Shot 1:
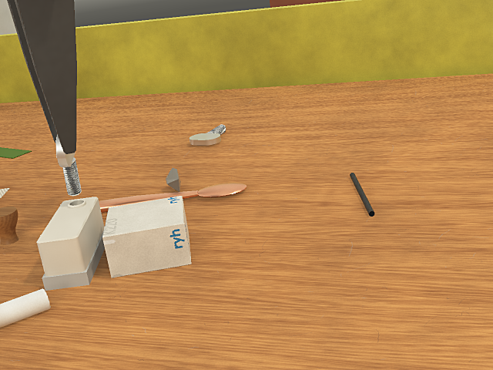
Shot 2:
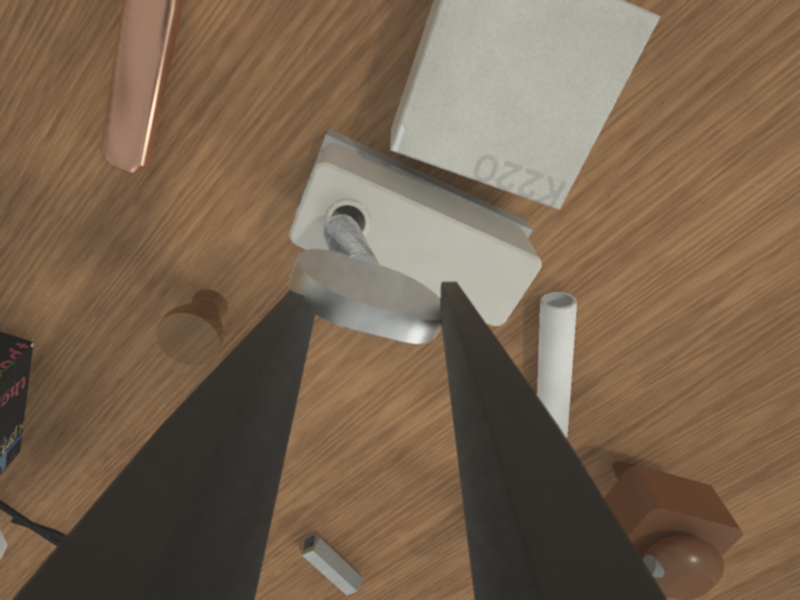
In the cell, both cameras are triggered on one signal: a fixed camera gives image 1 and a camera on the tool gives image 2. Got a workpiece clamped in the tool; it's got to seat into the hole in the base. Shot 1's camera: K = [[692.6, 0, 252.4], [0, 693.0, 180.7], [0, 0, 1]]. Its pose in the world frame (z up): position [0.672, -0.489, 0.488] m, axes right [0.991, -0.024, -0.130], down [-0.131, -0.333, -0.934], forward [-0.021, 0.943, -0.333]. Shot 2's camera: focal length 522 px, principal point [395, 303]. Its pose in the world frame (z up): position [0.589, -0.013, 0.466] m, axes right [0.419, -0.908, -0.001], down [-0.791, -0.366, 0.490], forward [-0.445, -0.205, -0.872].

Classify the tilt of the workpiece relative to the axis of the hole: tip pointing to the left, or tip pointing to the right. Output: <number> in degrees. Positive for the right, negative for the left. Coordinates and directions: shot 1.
-2
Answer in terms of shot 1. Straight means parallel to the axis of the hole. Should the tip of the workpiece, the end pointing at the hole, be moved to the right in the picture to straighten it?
Yes
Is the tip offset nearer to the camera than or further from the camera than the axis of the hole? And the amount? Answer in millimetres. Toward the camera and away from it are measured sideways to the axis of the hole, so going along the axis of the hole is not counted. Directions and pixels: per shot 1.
further, 1 mm
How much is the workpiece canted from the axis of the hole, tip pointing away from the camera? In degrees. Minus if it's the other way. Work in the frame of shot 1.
14
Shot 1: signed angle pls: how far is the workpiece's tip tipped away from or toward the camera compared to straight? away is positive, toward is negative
+14°
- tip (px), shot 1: [74, 192]
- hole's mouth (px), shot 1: [76, 202]
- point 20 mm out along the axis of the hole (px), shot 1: [70, 176]
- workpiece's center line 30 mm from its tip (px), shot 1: [67, 156]
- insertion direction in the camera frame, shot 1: [0.13, 0.93, 0.33]
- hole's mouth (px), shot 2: [347, 222]
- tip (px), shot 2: [340, 230]
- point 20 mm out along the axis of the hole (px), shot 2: [341, 249]
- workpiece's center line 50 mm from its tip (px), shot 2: [382, 322]
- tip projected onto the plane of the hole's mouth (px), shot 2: [343, 221]
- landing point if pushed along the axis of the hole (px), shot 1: [76, 202]
